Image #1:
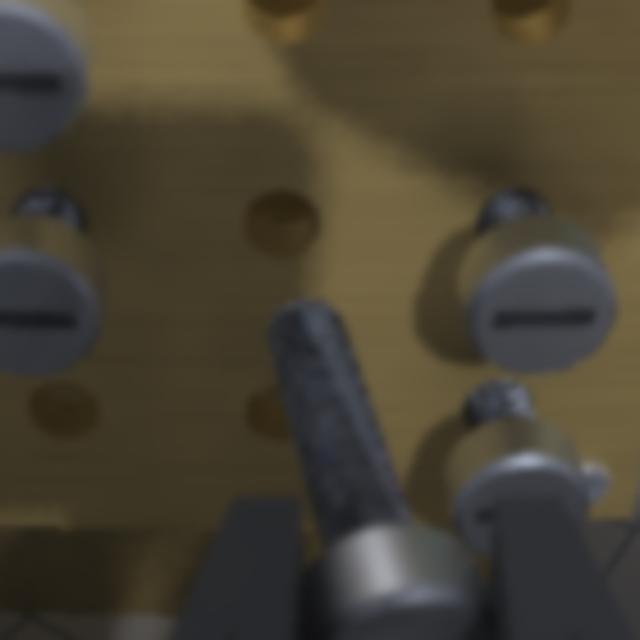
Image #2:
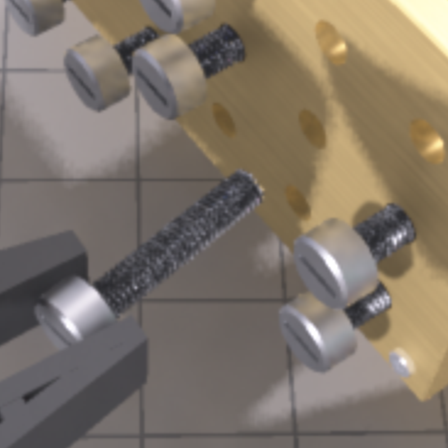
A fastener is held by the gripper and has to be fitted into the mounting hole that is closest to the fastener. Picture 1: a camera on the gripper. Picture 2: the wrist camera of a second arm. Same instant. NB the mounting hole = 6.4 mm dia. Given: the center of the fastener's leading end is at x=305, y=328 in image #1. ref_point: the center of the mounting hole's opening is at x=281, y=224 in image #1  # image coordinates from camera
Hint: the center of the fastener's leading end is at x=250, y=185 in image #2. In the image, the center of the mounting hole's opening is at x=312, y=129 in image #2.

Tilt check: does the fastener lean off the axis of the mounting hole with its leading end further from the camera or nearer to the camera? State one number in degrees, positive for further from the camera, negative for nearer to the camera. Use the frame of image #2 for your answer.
3
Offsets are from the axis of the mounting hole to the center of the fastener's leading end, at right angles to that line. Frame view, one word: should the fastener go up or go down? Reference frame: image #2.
up
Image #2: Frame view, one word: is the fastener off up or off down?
down
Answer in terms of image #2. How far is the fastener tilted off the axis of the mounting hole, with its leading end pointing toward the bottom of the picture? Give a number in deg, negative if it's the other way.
-7
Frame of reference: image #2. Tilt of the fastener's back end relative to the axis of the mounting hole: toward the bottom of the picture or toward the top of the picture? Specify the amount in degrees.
Down, 7°
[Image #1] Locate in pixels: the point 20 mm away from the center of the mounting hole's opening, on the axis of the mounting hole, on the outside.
x=286, y=364
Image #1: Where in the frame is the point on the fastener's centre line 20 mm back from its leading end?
x=356, y=498
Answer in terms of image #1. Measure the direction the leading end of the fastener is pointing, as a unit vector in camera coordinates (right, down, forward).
[-0.20, -0.33, 0.92]
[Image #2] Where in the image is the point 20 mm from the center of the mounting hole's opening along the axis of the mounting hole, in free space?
x=200, y=195
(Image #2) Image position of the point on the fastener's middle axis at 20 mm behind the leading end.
x=145, y=268
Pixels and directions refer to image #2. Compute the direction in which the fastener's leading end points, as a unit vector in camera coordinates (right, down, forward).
[0.72, -0.58, 0.39]
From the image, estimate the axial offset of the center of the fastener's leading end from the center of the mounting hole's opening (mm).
12 mm
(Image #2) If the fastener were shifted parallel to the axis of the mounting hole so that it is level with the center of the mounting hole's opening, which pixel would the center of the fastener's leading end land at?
x=318, y=145
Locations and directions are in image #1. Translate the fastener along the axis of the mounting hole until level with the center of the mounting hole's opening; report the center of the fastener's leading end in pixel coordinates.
x=301, y=246
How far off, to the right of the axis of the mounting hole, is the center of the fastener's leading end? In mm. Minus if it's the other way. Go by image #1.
1
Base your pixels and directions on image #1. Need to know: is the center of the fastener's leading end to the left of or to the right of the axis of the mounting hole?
Right
